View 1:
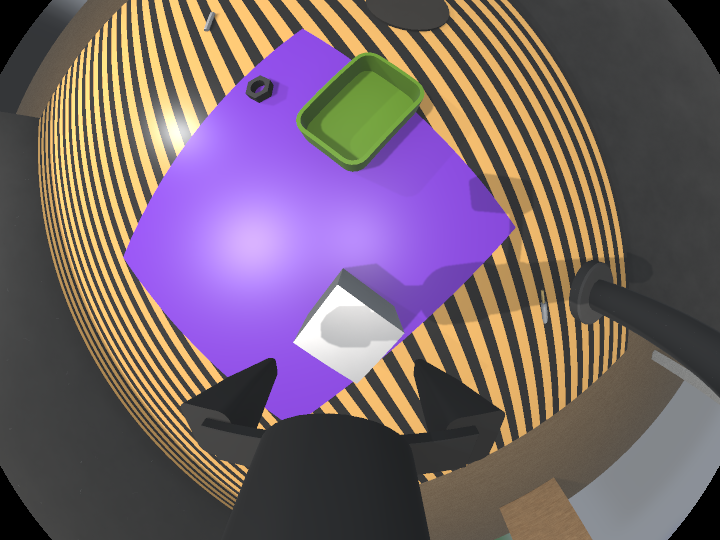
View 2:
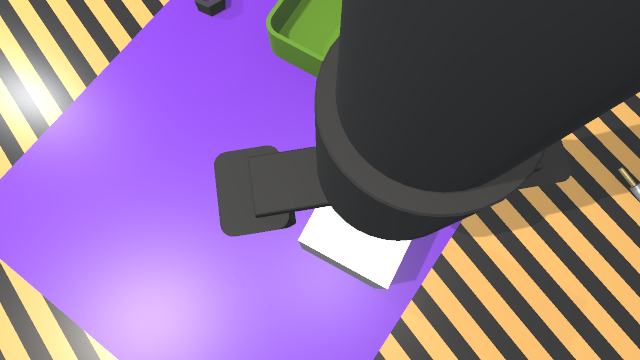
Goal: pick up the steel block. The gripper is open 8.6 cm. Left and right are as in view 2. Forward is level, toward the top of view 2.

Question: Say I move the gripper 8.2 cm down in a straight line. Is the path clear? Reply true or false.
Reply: false
